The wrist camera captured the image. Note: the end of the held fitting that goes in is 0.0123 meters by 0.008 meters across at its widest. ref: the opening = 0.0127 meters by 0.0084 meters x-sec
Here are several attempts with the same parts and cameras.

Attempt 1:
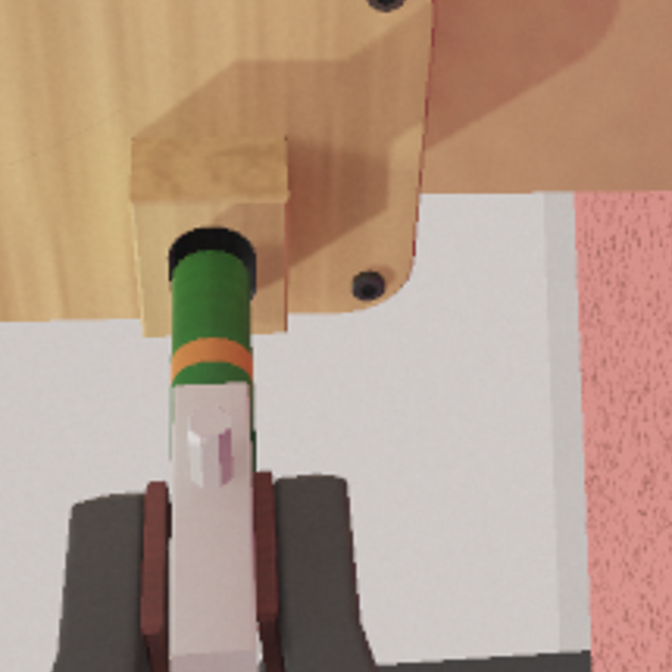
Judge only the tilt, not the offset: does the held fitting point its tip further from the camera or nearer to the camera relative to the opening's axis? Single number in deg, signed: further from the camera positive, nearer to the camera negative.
0
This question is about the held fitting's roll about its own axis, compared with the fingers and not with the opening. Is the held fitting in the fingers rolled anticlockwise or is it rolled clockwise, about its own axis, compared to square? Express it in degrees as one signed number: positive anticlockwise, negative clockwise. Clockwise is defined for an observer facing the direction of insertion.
-5
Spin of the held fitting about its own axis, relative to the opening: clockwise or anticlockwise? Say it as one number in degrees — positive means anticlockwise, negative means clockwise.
0
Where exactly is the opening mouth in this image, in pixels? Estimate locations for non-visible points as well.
(213, 272)

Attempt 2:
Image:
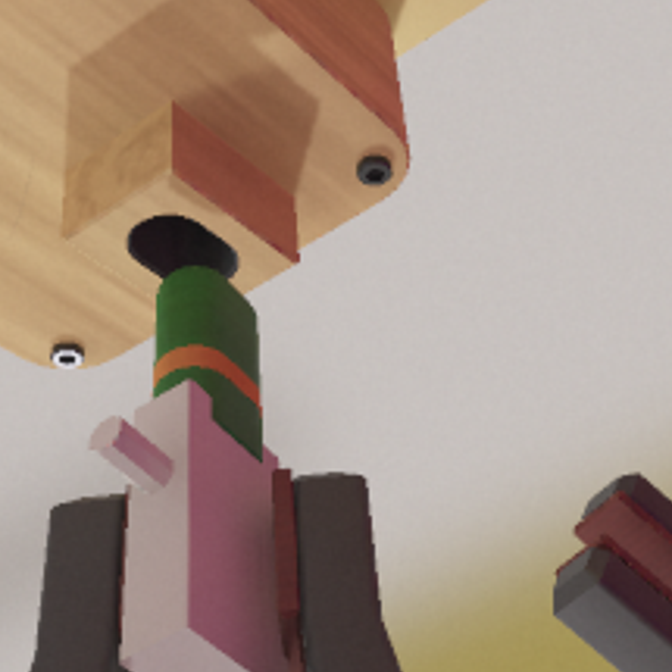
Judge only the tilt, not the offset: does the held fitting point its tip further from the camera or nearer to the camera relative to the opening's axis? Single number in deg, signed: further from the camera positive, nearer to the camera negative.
+10
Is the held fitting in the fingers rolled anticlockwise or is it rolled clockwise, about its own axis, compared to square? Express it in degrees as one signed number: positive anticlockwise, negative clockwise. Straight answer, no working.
+31
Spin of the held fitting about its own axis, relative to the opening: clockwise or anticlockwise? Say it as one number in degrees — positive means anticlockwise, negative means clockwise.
-5
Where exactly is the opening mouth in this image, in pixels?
(183, 253)

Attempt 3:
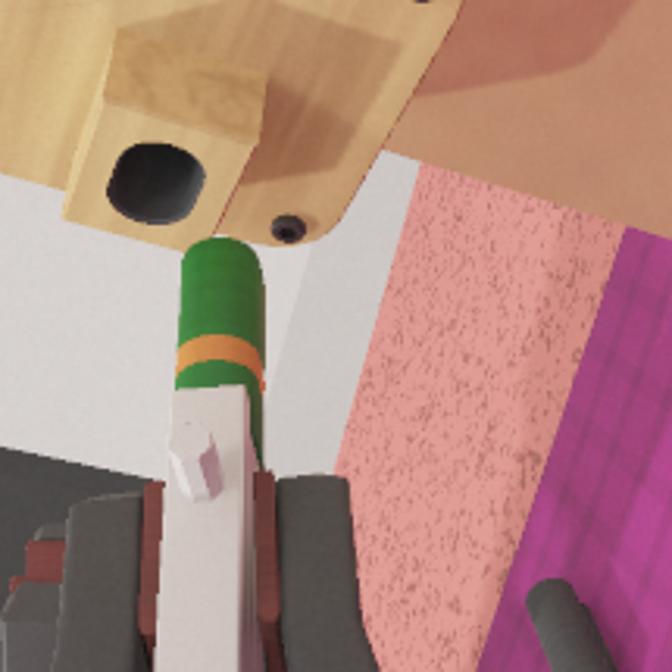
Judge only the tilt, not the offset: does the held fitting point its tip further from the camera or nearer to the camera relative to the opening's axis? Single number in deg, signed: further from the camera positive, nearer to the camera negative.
+2
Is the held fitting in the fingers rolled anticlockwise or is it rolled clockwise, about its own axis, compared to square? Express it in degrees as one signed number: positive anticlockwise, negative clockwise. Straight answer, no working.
+3
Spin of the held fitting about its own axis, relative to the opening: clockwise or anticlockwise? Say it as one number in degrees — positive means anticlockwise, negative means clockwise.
+25
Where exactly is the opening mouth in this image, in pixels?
(155, 185)

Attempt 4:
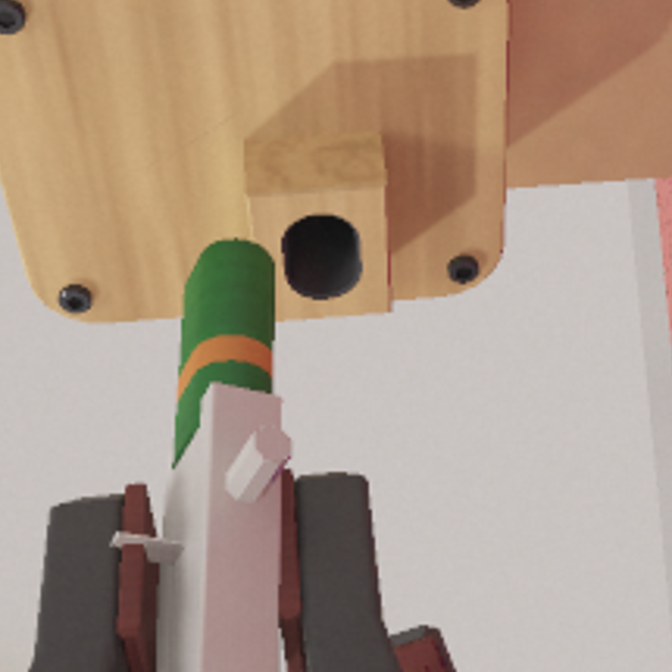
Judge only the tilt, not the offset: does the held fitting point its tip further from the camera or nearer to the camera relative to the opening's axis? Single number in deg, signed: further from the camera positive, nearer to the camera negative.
-8
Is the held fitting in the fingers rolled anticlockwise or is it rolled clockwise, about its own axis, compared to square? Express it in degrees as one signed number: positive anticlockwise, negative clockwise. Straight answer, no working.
-25
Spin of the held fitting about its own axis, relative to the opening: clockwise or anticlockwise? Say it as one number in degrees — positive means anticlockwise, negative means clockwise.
-25
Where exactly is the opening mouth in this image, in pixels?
(322, 257)
